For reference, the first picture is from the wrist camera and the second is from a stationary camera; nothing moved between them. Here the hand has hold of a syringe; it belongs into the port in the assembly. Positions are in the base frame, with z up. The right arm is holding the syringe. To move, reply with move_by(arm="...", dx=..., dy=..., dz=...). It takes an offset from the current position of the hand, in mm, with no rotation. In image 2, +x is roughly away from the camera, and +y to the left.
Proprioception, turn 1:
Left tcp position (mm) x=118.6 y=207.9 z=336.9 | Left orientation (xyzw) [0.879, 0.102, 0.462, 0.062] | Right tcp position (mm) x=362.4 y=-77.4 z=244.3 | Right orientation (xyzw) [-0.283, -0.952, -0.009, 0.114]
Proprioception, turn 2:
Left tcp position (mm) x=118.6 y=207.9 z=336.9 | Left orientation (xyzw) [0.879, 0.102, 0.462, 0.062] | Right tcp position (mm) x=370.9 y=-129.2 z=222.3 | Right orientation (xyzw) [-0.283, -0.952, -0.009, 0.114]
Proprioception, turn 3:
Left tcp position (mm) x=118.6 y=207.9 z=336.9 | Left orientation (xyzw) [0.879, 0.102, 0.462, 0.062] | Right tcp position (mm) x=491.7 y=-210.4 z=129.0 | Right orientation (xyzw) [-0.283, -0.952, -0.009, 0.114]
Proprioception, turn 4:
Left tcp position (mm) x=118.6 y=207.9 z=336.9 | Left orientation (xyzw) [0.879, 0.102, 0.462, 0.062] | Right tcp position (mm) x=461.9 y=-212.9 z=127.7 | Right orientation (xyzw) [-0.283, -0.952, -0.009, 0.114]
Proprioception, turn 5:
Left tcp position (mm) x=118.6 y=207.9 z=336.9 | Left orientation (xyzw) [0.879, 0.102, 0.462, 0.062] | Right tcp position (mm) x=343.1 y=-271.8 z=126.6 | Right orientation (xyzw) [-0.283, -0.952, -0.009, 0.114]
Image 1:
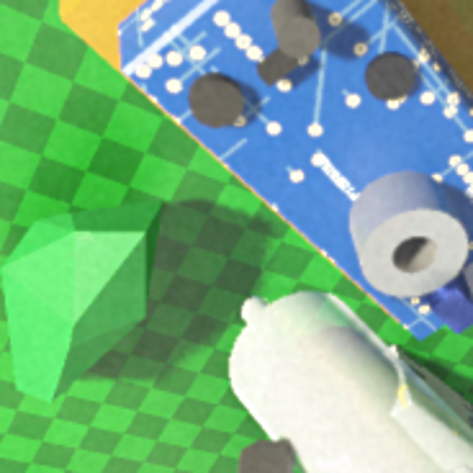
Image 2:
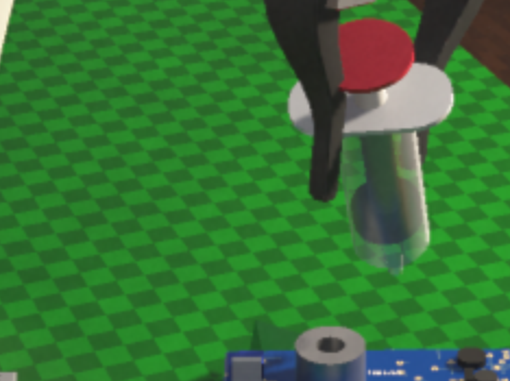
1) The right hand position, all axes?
x=343.1 y=-271.8 z=126.6
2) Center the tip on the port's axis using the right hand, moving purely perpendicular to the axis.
move_by(arm="right", dx=-20.5, dy=17.1, dz=0.0)
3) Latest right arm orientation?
[-0.283, -0.952, -0.009, 0.114]
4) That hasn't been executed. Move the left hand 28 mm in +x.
move_by(arm="left", dx=28.0, dy=0.0, dz=0.0)
